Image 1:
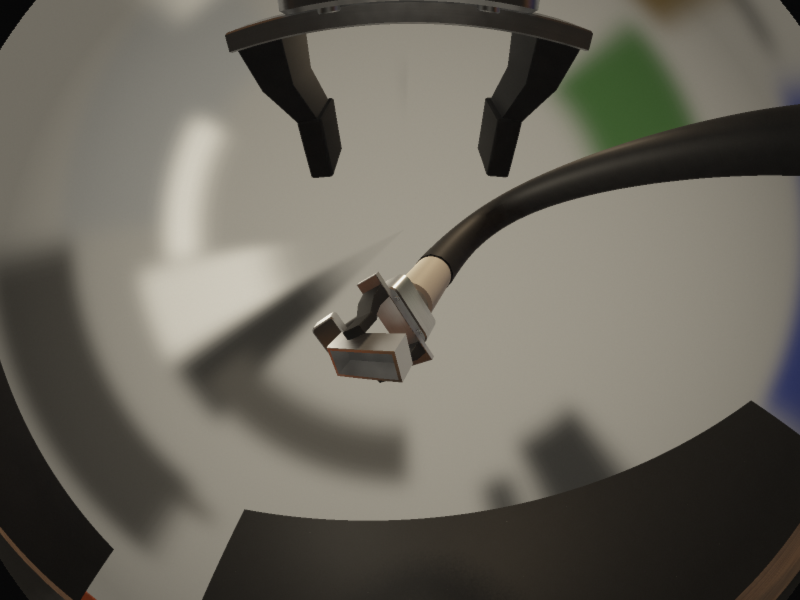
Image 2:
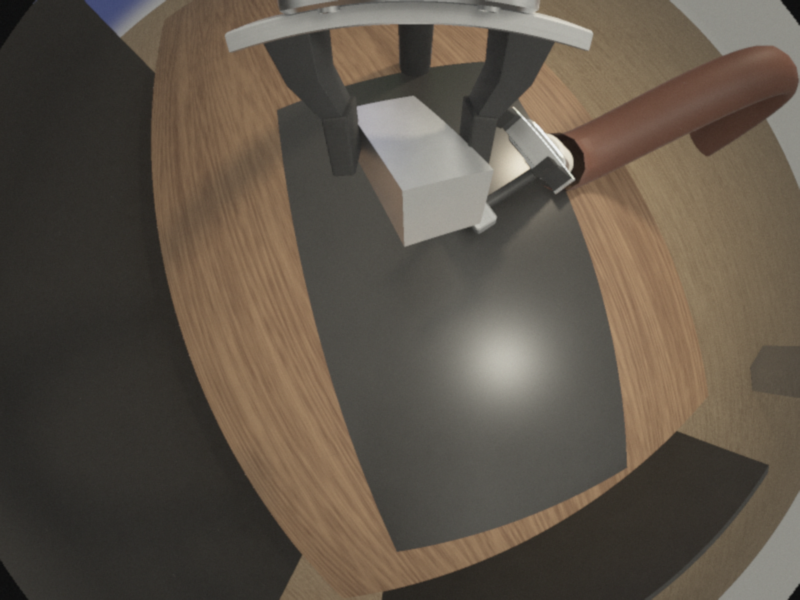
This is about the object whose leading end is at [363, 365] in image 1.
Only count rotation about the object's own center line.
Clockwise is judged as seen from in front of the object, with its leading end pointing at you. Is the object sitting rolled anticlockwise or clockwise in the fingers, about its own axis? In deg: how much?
clockwise, 23°
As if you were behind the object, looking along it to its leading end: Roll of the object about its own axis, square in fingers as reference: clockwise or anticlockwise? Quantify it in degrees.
anticlockwise, 23°
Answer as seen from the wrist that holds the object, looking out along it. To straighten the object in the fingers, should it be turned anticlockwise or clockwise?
clockwise
